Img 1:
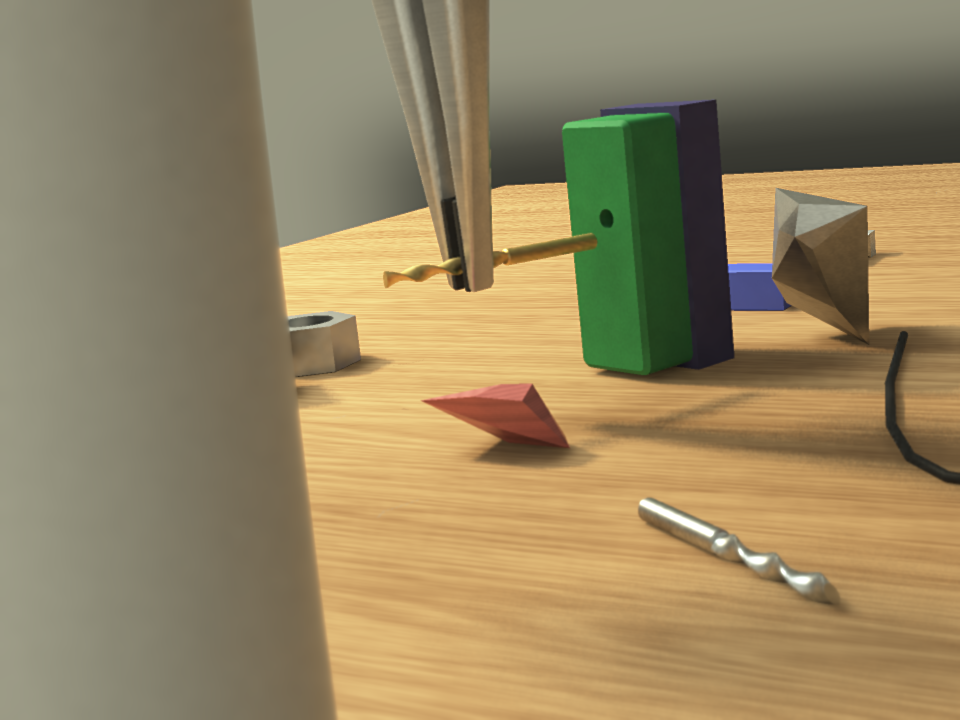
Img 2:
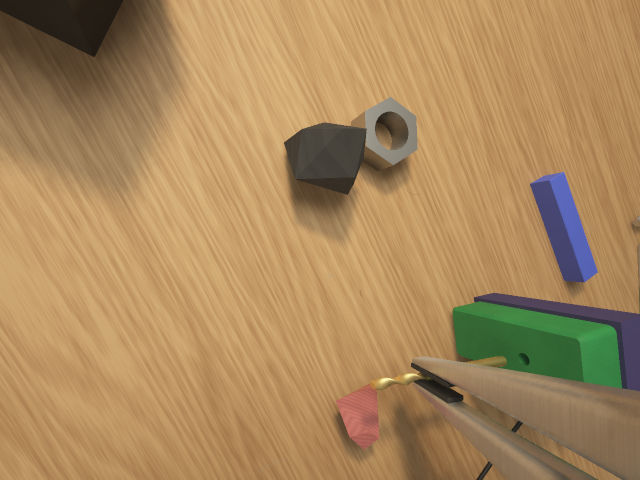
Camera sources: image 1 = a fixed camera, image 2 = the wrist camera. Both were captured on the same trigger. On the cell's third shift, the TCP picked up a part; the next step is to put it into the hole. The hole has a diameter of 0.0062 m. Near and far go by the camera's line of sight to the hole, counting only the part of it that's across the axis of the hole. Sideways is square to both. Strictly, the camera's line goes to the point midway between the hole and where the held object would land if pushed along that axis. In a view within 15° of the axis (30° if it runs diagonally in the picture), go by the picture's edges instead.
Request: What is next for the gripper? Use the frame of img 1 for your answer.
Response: Tilt the part's tail end 5° closer to the camera, pivoting on its leading end. Shift the part 6 mm up in the image. Then guide it straight in.
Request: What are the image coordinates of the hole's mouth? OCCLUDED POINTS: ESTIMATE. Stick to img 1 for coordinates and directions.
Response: (606, 218)
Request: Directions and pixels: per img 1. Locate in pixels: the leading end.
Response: (593, 240)
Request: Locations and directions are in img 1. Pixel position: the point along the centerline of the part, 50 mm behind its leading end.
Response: (458, 266)
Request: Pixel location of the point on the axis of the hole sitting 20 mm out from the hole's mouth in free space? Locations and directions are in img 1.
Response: (559, 229)
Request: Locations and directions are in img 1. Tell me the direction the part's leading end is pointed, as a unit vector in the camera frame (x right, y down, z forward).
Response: [0.83, -0.19, 0.53]
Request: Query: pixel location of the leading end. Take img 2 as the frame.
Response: (503, 360)
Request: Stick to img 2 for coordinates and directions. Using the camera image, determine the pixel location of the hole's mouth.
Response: (523, 359)
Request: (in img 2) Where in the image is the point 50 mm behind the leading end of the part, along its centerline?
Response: (420, 376)
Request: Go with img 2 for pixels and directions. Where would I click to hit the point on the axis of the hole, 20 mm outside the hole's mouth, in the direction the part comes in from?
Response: (493, 369)
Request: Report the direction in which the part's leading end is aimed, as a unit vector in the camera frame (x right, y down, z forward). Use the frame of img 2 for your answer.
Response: [0.93, -0.02, 0.37]
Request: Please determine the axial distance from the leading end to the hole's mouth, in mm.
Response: 7 mm
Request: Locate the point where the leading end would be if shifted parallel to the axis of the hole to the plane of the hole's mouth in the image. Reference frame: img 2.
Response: (514, 357)
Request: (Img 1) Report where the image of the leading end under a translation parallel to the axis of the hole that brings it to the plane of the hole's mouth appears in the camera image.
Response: (609, 237)
